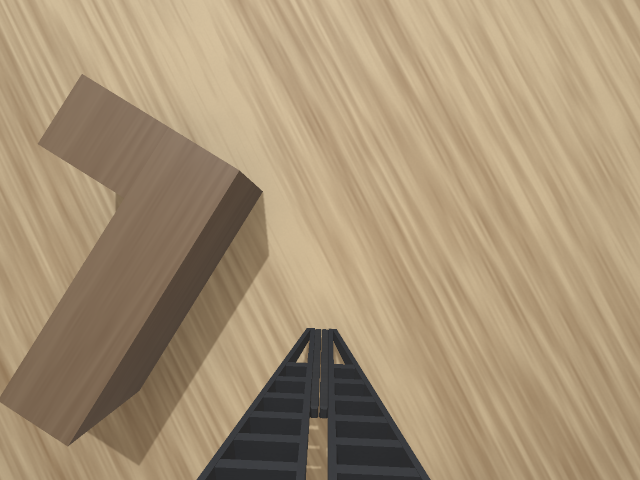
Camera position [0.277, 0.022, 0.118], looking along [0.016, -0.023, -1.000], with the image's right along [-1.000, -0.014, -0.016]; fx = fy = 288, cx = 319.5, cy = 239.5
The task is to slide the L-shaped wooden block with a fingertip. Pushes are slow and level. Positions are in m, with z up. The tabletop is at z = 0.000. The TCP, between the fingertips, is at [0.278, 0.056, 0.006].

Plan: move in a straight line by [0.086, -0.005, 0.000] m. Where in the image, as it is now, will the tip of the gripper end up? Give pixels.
[102, 315]

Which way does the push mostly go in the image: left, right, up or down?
left

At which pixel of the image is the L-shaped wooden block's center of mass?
[148, 247]

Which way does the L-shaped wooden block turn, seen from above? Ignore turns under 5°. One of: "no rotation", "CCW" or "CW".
CW

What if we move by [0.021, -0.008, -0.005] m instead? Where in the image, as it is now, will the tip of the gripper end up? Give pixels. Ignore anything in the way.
[270, 308]

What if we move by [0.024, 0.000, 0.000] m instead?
[258, 331]

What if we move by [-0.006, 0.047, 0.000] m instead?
[336, 456]

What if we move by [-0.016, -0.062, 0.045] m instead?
[393, 127]
